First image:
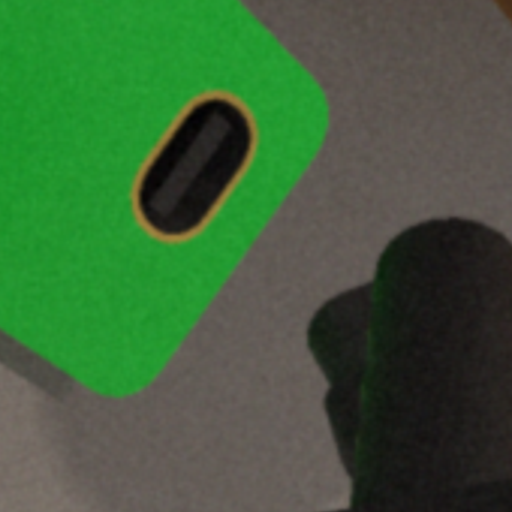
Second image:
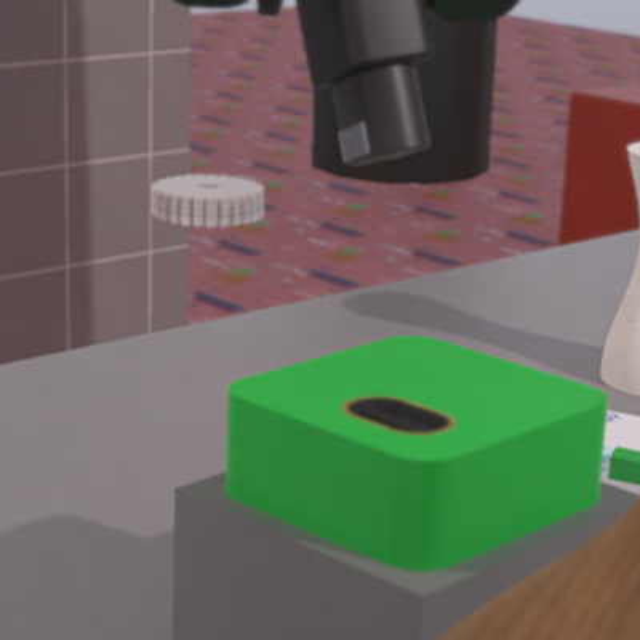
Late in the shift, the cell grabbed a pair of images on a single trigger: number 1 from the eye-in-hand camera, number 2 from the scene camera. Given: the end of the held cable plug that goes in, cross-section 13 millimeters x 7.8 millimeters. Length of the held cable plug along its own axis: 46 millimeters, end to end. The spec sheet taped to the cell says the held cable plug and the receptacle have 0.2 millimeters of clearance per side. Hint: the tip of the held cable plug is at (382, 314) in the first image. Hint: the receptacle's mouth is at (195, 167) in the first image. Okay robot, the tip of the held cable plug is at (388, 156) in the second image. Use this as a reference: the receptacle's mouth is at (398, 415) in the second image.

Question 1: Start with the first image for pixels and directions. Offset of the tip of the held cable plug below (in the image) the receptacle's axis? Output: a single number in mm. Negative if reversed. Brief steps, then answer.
Tip at (382, 314), receptacle at (195, 167)
Gap along the axis ≈ 30.7 mm
Pushed straight in, it lands at (174, 199)
Its miss has a component of 38.0 px toward the bottom of the picture
Scale that way ≈ 11.09 px/mm
Offset = 38.0 / 11.09 = 3.4 mm
Answer: 3.4
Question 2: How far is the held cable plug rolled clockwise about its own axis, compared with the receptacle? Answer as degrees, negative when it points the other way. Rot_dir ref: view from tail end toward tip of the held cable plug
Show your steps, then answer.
Across its tip, its midline runs from (307, 344) to (457, 284)
Matched to the receptacle, that would run from (322, 366) to (444, 260)
So it's rolled about 26° clockwise
Answer: 26
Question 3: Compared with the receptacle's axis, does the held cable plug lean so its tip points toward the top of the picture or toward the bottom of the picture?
up
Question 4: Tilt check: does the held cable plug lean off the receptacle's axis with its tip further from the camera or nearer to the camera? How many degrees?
further, 5°
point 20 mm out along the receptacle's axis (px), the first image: (326, 236)
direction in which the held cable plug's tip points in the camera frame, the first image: [-0.41, -0.67, 0.62]
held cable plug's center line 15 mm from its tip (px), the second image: (363, 27)
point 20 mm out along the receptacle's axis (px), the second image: (406, 252)
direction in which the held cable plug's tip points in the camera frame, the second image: [0.19, 0.98, 0.06]
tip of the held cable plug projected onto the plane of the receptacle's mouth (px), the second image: (376, 407)
